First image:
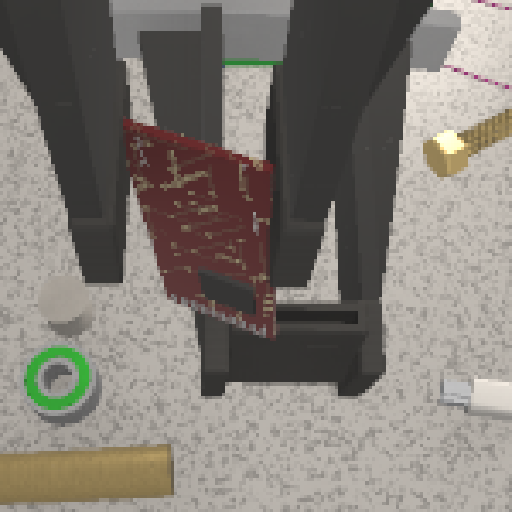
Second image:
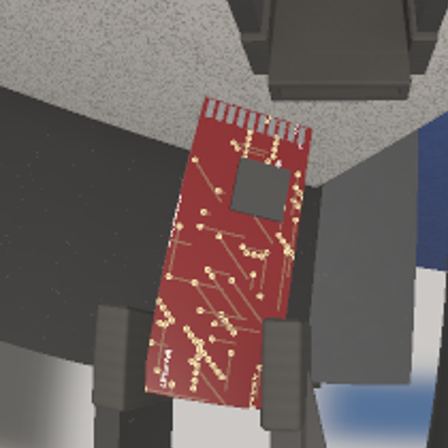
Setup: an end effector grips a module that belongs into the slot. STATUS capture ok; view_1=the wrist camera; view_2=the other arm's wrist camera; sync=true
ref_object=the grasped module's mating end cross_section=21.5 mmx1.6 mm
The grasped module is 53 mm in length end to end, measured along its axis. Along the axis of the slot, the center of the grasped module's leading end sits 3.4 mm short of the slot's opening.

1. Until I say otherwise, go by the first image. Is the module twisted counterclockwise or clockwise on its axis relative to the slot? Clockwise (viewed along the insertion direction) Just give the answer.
Clockwise
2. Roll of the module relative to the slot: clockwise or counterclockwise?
Clockwise
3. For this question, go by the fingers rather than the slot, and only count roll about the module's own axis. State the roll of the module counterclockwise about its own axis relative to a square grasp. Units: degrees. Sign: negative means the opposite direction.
-24
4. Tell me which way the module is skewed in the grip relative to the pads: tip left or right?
Right
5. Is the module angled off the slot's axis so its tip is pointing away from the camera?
Yes
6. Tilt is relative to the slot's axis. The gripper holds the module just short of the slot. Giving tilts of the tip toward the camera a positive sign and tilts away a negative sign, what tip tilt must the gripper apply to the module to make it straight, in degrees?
+3°
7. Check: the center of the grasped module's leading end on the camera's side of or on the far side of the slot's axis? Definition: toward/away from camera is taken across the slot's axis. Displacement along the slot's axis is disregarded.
Camera's side
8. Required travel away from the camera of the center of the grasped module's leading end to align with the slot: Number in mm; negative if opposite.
5
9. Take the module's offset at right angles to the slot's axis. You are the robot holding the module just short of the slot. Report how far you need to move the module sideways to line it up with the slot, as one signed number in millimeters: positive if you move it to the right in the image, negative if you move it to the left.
+15 mm
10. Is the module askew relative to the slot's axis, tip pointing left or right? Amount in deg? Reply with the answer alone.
Right, 6°
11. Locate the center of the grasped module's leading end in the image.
(222, 316)
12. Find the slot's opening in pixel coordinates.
(300, 316)
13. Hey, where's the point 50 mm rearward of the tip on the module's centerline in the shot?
(194, 155)
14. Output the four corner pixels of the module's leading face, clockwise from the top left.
(172, 293), (277, 333), (274, 340), (168, 300)
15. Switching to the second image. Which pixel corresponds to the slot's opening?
(339, 92)
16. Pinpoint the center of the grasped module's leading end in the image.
(258, 114)
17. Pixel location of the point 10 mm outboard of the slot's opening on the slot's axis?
(339, 140)
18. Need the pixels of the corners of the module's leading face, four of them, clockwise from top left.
(205, 95), (312, 128), (309, 131), (204, 99)
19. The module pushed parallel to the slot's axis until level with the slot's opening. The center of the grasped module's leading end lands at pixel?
(260, 98)
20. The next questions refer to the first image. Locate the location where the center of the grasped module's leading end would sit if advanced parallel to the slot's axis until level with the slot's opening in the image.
(221, 324)
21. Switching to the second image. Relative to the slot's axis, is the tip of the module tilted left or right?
Right
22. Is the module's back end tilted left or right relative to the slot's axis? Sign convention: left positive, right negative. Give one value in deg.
6
